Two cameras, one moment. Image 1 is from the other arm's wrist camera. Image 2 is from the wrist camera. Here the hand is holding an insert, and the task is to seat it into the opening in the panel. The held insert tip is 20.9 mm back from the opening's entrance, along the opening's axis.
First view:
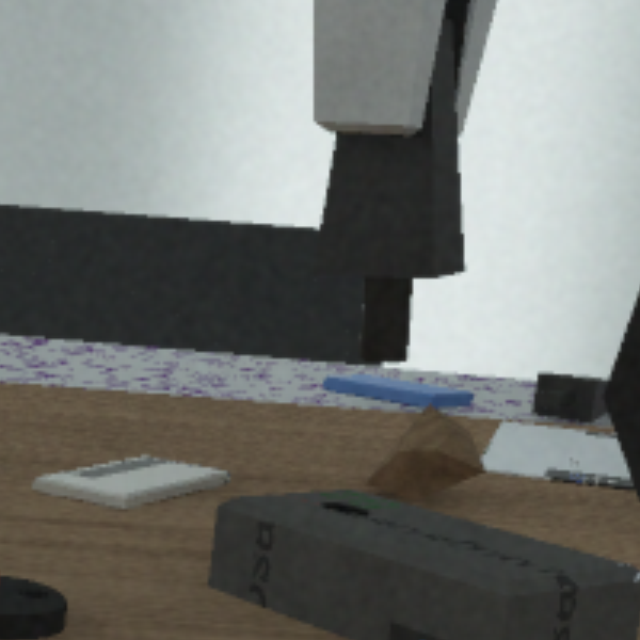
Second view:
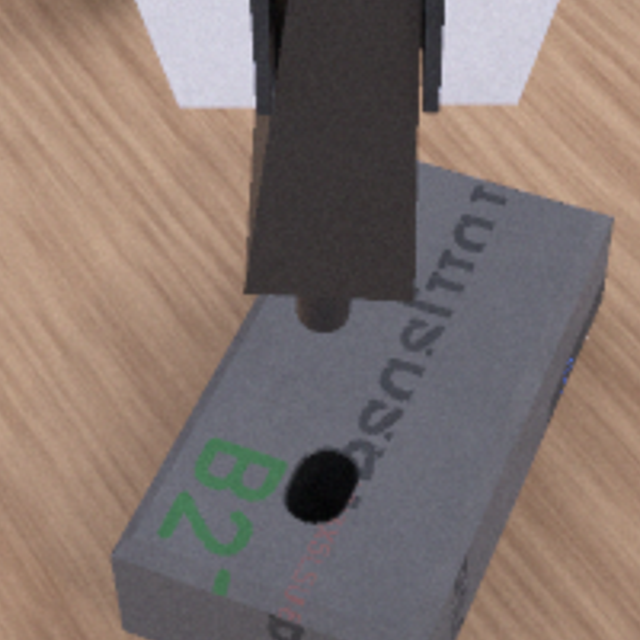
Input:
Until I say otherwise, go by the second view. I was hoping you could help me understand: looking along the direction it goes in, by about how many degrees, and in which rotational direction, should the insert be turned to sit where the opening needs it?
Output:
21.3° clockwise
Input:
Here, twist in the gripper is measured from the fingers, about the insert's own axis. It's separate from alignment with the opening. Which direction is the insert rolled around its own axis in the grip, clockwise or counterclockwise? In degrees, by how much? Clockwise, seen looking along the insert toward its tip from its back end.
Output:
1.3° clockwise
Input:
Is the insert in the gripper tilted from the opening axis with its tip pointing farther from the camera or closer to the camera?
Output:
Farther
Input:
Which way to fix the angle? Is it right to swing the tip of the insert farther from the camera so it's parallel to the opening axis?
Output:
No
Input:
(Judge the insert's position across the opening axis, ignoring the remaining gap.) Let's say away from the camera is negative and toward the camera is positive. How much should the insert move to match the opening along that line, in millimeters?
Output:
+2.4 mm
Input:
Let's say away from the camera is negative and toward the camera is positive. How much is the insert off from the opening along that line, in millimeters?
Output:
-2.4 mm
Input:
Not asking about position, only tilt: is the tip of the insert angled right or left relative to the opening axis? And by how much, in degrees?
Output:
3.8° left
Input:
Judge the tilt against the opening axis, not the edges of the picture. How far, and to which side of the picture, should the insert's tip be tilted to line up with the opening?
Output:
3.8° to the right
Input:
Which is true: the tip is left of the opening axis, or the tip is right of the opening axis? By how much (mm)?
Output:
0.4 mm right
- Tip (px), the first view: [383, 360]
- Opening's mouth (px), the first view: [346, 508]
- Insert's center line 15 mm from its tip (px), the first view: [390, 245]
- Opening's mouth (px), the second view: [321, 484]
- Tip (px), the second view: [323, 299]
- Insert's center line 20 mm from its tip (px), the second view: [338, 125]
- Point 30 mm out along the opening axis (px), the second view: [315, 244]
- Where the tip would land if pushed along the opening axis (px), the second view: [326, 460]
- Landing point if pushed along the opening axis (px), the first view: [361, 511]
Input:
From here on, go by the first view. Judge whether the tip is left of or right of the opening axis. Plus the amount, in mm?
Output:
2.2 mm right
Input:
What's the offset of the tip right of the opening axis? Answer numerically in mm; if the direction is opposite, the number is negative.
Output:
+2.2
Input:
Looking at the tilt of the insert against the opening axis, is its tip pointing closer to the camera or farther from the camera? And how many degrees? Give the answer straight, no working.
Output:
2.4° farther
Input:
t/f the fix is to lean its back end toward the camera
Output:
false
